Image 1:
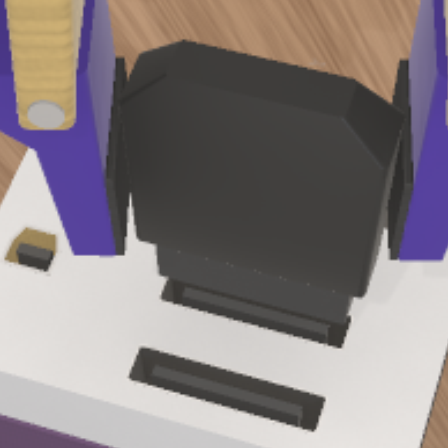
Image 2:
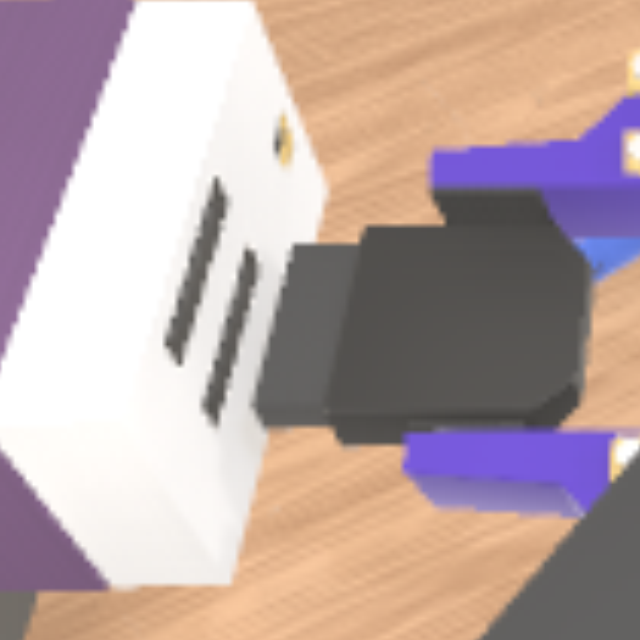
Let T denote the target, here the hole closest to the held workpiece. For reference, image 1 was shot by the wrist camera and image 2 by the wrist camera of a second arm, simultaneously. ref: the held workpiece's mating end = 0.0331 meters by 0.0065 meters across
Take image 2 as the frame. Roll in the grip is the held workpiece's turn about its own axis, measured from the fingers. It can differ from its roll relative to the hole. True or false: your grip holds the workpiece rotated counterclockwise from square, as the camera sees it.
False
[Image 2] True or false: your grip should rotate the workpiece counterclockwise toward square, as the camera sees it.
True
